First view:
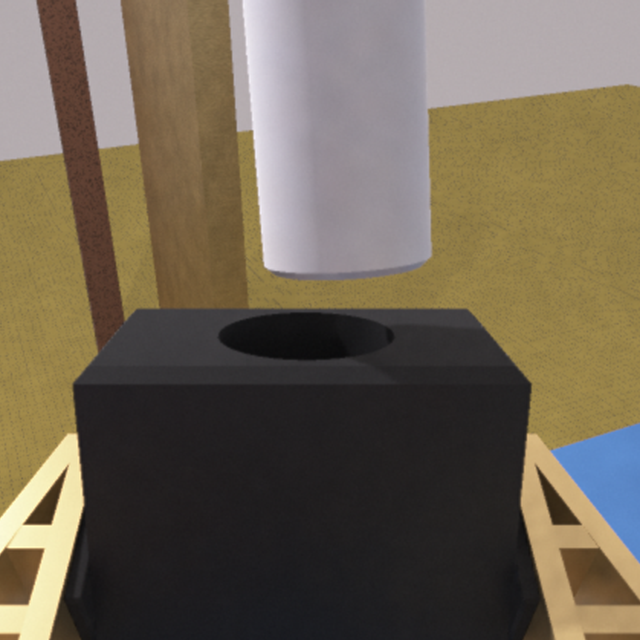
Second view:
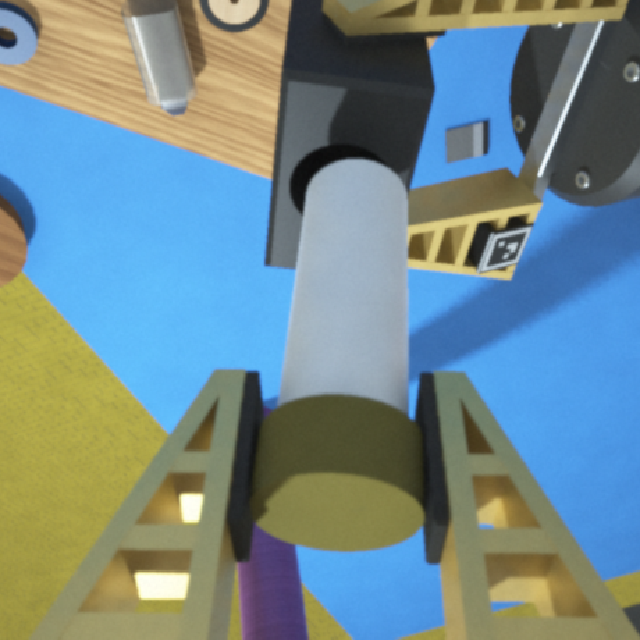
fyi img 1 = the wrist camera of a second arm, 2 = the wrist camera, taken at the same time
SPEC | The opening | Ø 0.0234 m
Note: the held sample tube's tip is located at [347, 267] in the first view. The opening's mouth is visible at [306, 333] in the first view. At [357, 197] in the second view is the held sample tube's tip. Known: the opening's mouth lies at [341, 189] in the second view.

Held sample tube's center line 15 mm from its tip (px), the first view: [340, 143]
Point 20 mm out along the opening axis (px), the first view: [306, 178]
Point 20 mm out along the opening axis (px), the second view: [340, 247]
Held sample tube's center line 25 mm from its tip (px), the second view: [351, 284]
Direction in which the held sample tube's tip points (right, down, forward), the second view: [0.06, -0.74, 0.66]
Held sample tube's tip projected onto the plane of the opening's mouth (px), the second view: [356, 171]
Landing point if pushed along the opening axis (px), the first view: [346, 339]
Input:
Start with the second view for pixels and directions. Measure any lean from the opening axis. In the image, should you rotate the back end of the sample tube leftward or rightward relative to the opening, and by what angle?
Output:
Rightward, 3°
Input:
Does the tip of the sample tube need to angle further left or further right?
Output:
Further left
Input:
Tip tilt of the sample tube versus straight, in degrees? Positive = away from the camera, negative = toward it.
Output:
-4°
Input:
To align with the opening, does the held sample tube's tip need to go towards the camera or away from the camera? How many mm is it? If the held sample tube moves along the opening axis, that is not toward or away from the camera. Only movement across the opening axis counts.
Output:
4.7 mm away
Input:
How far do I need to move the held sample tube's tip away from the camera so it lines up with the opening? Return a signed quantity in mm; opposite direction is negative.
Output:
4.7
